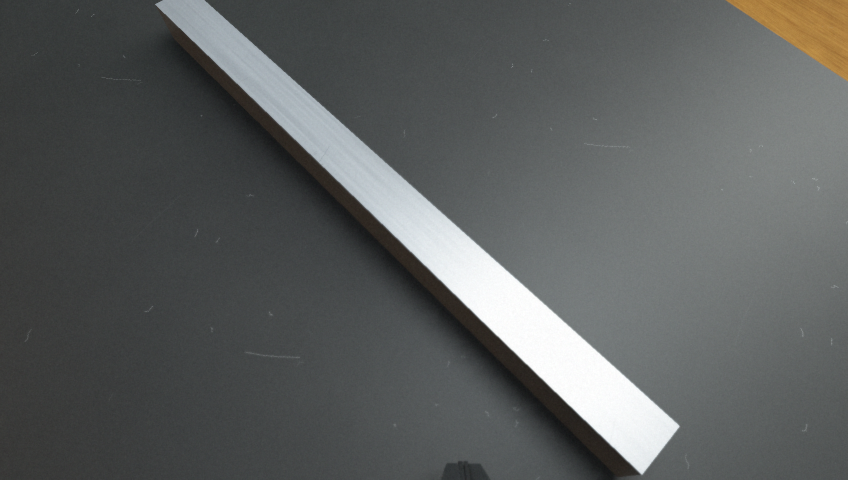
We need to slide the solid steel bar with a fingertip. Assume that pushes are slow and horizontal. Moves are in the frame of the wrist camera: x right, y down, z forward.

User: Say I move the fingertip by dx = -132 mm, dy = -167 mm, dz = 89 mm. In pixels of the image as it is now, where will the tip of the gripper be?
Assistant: (156, 14)

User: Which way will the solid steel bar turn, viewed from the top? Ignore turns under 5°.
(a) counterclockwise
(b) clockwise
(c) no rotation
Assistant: c

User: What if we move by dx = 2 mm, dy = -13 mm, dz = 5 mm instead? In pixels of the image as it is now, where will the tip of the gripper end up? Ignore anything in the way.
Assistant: (466, 422)
